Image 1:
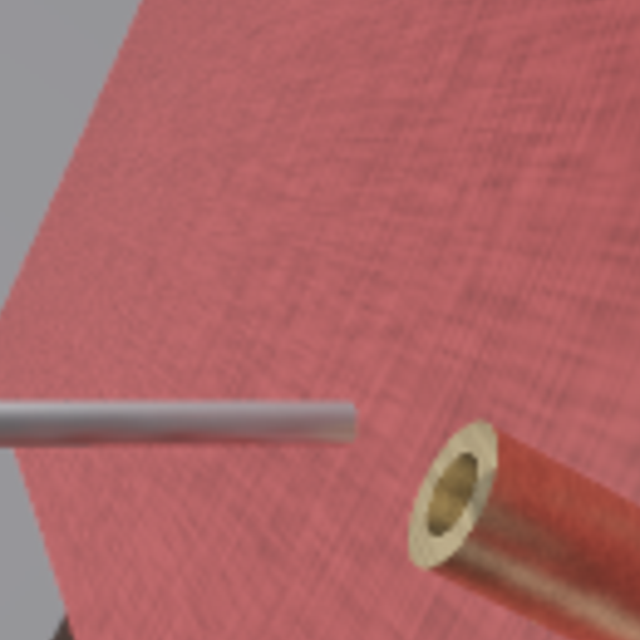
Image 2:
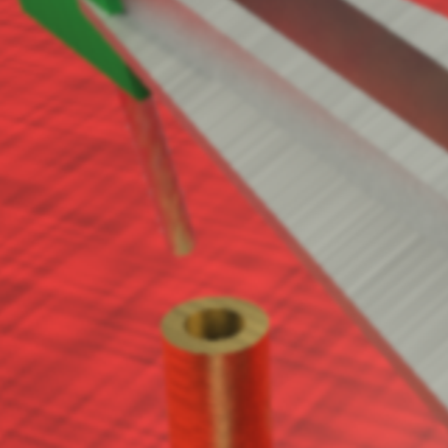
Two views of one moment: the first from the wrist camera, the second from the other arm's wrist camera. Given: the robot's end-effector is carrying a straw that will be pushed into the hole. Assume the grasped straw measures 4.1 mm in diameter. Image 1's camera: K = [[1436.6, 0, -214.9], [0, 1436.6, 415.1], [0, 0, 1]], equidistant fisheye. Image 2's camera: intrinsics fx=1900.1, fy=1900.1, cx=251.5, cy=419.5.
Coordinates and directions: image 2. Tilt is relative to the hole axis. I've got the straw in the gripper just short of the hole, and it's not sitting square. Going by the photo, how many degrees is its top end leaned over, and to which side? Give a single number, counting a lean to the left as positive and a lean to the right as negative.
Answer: 8°
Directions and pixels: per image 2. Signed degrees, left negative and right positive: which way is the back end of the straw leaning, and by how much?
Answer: -8°
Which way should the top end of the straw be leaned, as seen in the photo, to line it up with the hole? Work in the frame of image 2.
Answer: Right
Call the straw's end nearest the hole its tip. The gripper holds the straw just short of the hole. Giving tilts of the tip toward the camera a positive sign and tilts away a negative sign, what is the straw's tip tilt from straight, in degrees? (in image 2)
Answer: -23°
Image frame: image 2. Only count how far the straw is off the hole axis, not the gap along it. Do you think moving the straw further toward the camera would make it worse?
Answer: No
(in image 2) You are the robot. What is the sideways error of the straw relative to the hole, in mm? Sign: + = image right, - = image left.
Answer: -3.8 mm
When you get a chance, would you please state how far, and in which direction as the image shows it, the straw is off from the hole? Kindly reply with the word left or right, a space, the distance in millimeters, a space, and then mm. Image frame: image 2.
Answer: left 3.8 mm
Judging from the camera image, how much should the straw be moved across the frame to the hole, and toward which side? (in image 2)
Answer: 3.8 mm toward the right
